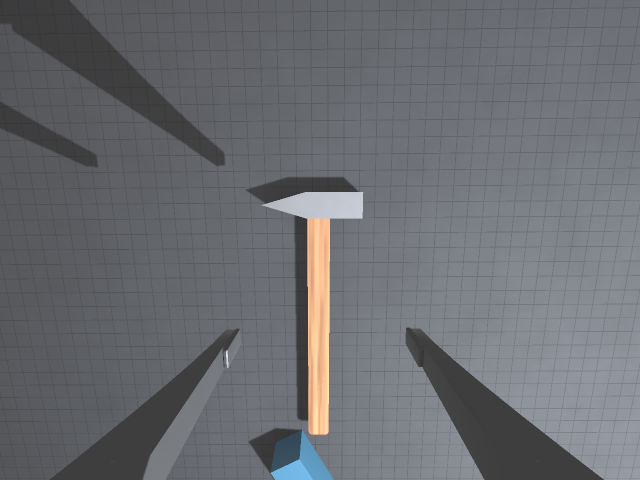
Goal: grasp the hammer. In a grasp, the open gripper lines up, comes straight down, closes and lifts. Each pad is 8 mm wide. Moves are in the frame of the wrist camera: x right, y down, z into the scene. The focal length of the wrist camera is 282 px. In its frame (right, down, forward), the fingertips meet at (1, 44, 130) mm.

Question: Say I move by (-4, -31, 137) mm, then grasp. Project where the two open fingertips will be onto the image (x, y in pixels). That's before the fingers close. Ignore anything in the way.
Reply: (277, 254) and (357, 253)

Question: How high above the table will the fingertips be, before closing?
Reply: 6 mm

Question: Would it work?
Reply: Yes.

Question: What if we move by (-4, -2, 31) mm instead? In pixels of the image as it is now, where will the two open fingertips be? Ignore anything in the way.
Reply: (249, 314) and (382, 313)

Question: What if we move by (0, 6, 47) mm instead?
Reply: (261, 321) and (382, 320)
